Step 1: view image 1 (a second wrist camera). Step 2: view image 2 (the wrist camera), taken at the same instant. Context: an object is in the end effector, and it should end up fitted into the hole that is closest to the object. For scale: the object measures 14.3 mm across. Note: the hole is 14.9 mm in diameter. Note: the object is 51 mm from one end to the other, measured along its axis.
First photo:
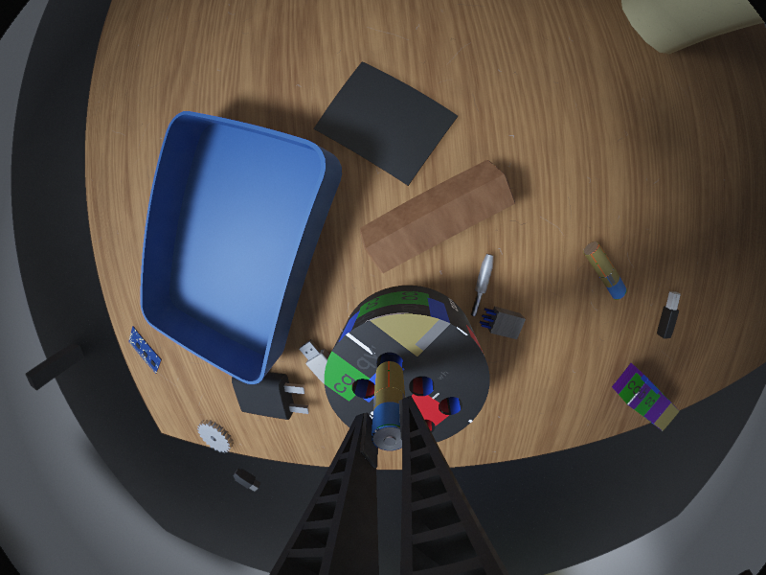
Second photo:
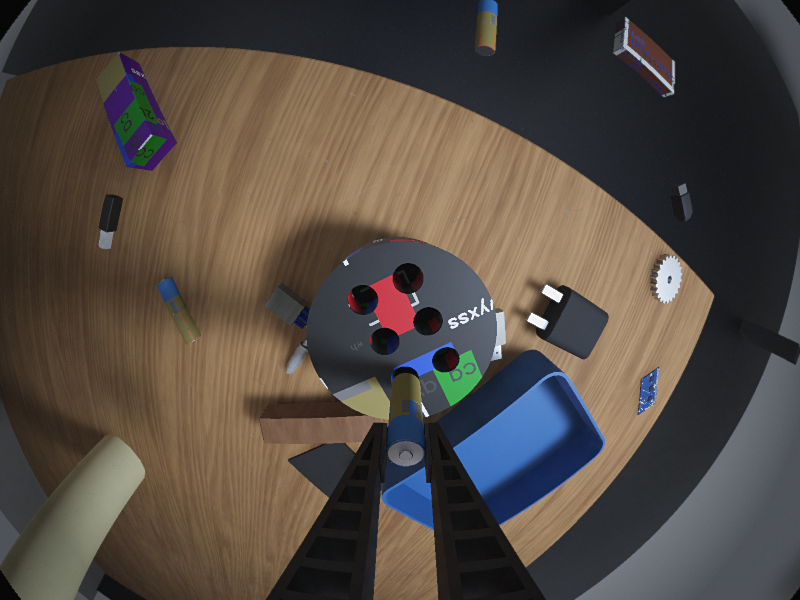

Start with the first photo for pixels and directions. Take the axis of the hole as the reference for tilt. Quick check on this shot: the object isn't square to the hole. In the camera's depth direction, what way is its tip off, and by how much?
Away from the camera, 3°
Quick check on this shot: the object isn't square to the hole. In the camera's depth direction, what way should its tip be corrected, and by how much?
Toward the camera, 3°
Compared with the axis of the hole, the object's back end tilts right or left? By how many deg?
4° right
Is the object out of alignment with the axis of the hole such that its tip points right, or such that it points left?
Left
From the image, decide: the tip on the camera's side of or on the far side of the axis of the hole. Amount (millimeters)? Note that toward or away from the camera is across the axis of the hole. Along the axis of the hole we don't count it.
0.6 mm to the far side
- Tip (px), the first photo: [389, 372]
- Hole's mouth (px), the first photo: [389, 363]
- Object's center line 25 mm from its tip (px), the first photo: [389, 401]
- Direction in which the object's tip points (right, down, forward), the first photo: [0.00, -0.27, 0.96]
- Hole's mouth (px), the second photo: [404, 378]
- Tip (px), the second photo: [405, 385]
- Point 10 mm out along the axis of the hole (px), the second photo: [406, 388]
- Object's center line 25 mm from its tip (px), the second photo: [405, 414]
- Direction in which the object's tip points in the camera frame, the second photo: [0.00, -0.27, 0.96]
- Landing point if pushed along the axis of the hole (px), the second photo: [404, 377]
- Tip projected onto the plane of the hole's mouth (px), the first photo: [390, 364]
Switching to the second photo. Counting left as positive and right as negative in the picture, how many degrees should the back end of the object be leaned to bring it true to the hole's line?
-5°
